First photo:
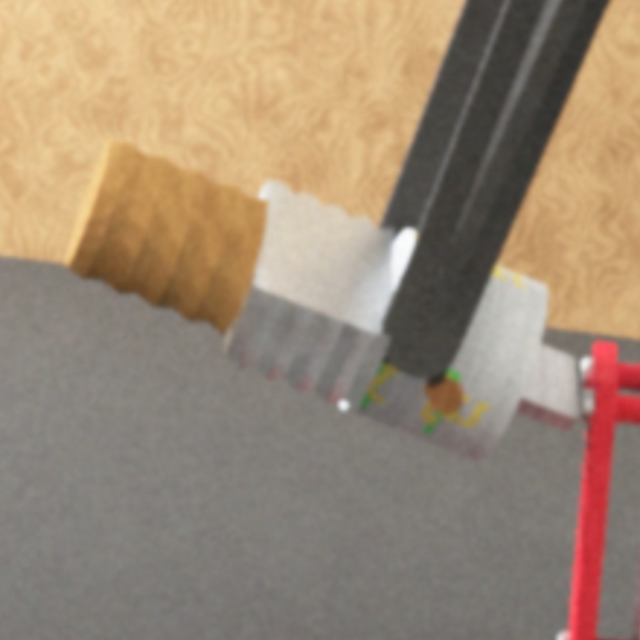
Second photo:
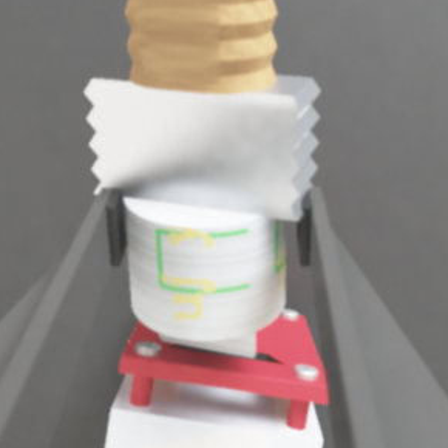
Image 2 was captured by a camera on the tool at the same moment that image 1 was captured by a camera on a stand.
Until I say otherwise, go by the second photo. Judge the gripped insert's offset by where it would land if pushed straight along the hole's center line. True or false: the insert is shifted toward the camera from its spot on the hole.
True
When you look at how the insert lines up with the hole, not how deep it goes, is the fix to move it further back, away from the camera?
Yes
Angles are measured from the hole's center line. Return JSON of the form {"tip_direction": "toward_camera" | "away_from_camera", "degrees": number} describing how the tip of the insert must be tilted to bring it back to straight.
{"tip_direction": "toward_camera", "degrees": 18}
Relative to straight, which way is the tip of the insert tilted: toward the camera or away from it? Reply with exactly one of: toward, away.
away
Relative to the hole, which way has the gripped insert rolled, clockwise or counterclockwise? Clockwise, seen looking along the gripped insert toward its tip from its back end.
clockwise
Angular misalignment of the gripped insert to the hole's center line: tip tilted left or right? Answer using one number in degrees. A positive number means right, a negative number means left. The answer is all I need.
9
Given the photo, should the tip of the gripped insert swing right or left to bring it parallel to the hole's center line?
left
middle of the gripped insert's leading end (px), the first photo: (571, 397)
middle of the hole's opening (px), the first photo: (588, 441)
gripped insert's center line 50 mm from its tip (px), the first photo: (322, 297)
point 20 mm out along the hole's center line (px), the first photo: (482, 431)
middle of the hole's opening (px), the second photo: (227, 351)
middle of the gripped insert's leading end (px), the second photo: (210, 344)
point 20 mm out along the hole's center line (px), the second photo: (239, 274)
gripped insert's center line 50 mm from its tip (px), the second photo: (204, 147)
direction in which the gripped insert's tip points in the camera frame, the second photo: [0.00, 0.91, 0.42]
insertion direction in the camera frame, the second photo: [-0.16, 0.98, 0.12]
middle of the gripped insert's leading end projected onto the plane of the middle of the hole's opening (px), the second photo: (207, 359)
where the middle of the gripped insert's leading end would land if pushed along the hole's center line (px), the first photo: (592, 399)
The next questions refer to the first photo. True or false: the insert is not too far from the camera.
True
